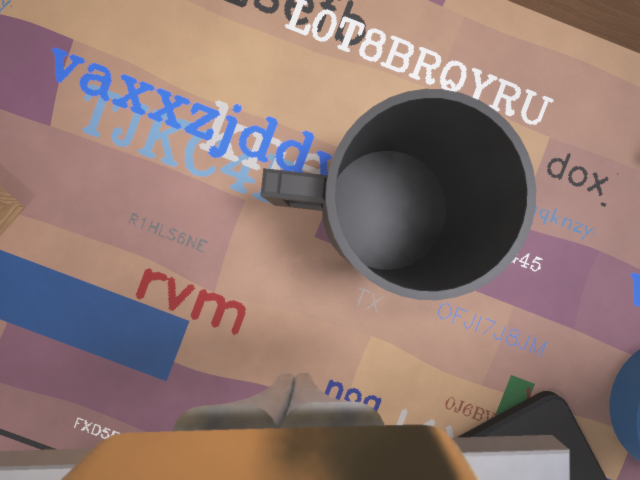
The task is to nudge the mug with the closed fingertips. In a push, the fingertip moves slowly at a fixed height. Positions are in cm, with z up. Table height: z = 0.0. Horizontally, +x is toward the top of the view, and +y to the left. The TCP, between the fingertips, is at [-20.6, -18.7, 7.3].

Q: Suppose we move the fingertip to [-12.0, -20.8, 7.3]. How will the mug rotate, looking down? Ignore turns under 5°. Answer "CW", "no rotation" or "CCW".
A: CW
